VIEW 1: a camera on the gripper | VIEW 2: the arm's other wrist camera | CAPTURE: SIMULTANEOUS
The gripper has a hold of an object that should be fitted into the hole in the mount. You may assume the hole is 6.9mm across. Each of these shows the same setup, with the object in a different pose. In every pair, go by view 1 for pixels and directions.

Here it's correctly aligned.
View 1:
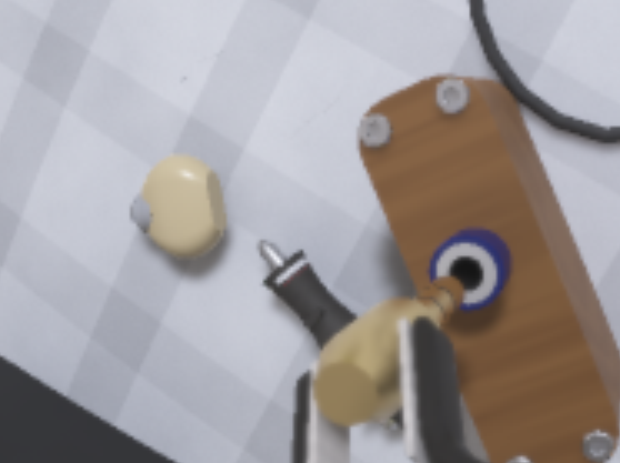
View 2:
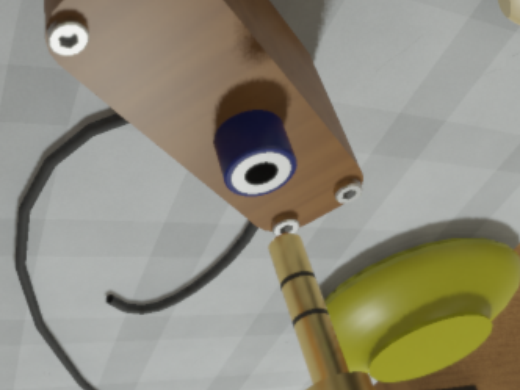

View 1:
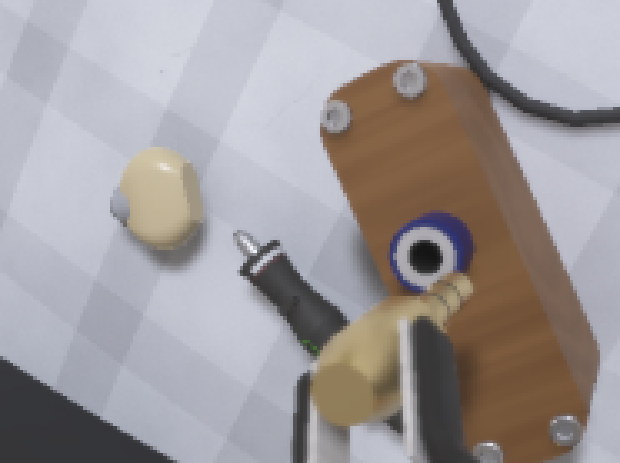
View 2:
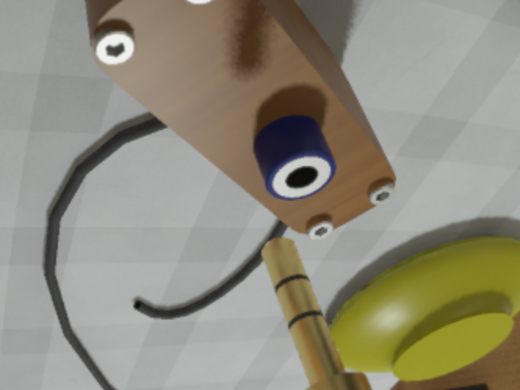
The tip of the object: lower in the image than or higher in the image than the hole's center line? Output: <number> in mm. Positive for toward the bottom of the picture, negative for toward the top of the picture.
2
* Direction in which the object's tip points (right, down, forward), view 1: [0.33, -0.07, 0.94]

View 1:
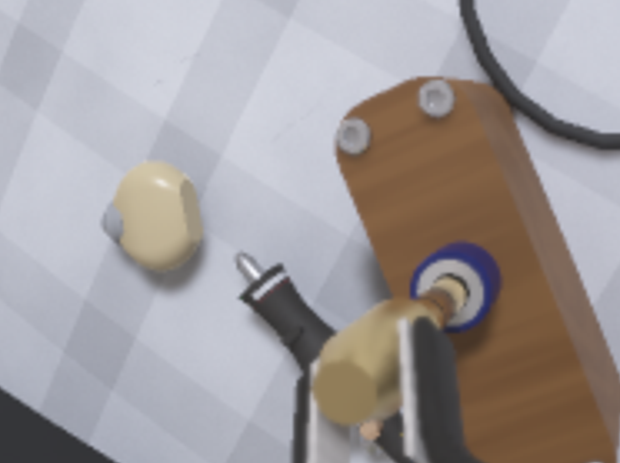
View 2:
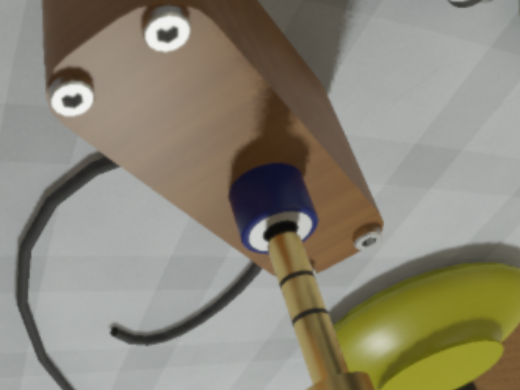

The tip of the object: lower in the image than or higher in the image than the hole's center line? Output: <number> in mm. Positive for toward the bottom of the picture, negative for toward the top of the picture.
0
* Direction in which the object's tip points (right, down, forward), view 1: [0.30, -0.04, 0.95]
